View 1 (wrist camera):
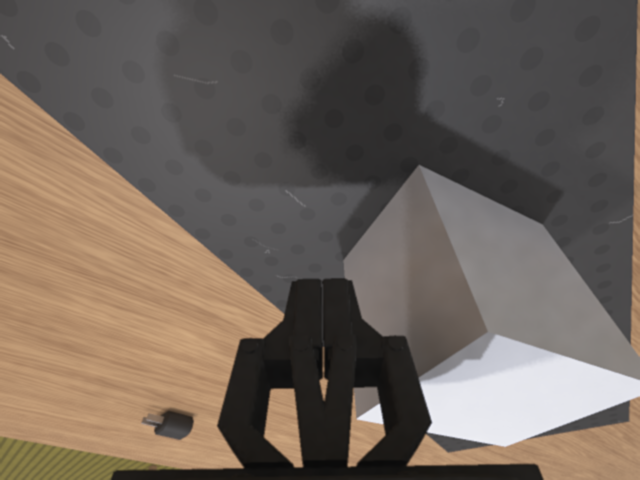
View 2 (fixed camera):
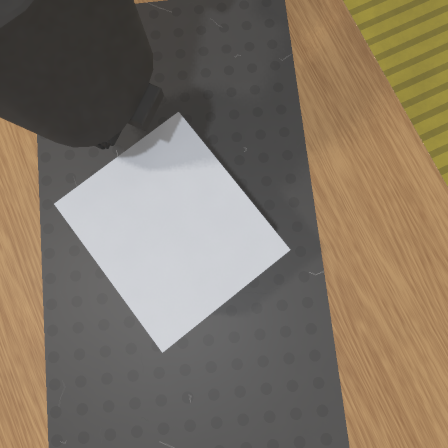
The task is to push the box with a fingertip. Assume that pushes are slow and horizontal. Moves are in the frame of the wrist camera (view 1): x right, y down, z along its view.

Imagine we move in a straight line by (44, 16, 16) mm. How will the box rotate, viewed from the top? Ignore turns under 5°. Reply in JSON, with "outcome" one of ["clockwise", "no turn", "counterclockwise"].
{"outcome": "no turn"}

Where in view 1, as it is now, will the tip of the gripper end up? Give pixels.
(426, 329)

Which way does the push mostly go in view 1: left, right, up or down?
right

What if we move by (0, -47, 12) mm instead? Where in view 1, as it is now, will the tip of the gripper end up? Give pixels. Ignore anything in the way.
(322, 177)

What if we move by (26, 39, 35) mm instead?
(376, 366)

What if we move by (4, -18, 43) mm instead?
(330, 247)

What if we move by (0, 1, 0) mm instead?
(322, 299)
